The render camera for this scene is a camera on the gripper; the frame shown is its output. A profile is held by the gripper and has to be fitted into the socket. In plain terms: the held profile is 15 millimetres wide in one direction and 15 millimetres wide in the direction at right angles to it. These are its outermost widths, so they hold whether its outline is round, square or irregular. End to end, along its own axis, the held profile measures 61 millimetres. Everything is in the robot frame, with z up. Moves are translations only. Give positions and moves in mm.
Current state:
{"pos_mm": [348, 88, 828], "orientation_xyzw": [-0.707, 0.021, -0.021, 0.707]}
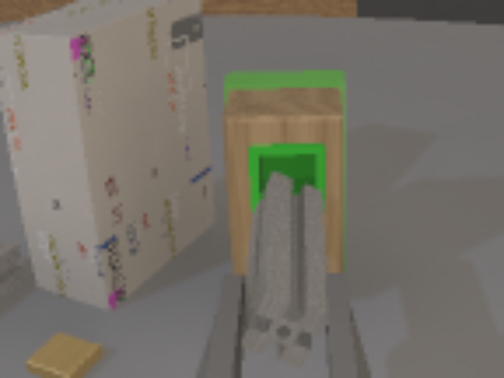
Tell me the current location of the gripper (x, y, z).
[348, 88, 828]
